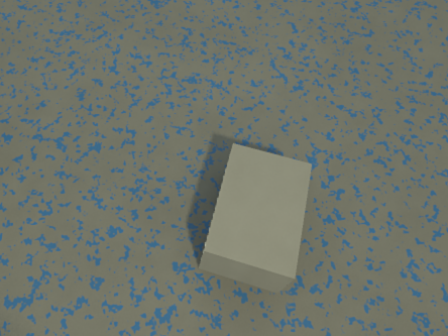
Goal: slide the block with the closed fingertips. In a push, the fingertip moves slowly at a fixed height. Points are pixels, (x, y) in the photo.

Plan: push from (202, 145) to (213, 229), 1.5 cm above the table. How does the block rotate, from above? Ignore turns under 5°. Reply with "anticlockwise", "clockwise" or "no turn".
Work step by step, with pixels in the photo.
In the photo, it goes mostly down.
The center of mass is at (254, 216).
The push's line passes left of the center of mass.
Pushing down, left of the center of mass, turns it counterclockwise.
Answer: anticlockwise
